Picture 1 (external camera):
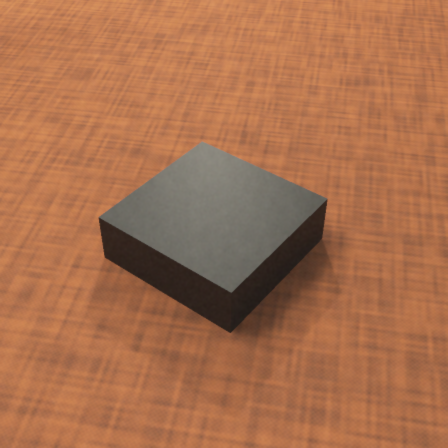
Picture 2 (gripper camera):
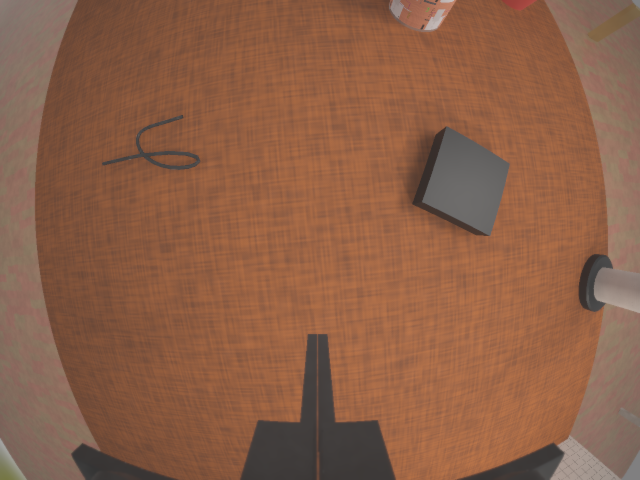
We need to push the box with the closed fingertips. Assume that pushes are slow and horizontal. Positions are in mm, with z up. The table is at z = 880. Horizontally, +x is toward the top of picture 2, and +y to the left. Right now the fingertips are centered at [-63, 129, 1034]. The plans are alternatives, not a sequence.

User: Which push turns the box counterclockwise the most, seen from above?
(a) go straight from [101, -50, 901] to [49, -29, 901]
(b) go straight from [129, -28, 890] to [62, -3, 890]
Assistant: (b)

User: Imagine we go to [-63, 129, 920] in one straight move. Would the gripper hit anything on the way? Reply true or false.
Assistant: false

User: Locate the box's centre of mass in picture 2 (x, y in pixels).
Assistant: [463, 182]

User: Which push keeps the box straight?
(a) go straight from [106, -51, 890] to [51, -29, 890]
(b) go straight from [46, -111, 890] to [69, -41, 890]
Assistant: (a)

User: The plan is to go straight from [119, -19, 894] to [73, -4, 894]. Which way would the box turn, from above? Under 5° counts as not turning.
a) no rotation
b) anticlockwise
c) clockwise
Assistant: b

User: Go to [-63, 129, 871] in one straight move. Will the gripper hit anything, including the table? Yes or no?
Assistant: Yes

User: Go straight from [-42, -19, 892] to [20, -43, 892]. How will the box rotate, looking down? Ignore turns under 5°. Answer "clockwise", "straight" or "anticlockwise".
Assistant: anticlockwise

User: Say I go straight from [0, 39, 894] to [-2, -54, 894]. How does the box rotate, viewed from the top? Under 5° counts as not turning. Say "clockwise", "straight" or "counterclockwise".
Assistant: counterclockwise

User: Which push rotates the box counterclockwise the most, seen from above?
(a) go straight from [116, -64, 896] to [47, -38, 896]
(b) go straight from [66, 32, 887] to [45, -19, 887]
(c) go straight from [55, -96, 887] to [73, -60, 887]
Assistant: (c)
